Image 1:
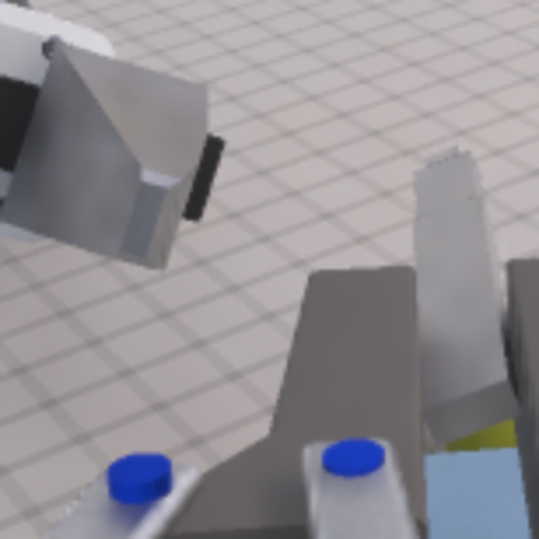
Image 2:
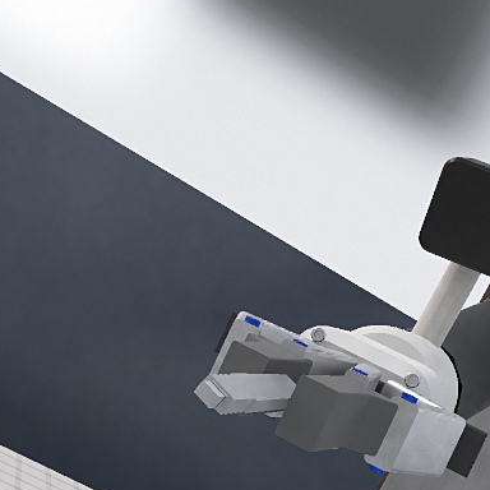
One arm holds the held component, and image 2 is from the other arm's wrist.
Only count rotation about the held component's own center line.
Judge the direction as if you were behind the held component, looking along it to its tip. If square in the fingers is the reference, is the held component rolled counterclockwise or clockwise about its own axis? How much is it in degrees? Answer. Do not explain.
counterclockwise, 19°

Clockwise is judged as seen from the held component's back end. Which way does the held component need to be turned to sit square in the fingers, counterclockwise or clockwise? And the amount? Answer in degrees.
clockwise, 19°
